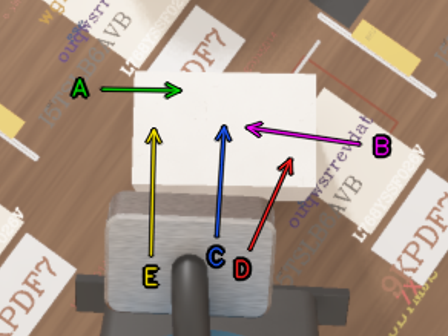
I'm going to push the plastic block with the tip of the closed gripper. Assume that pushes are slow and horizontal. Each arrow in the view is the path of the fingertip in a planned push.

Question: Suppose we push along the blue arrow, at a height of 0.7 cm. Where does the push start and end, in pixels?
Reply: From [216, 236] to [224, 127]

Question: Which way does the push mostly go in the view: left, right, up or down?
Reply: up

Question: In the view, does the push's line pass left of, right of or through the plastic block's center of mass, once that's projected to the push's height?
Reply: Through it

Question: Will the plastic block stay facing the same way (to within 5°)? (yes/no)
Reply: yes
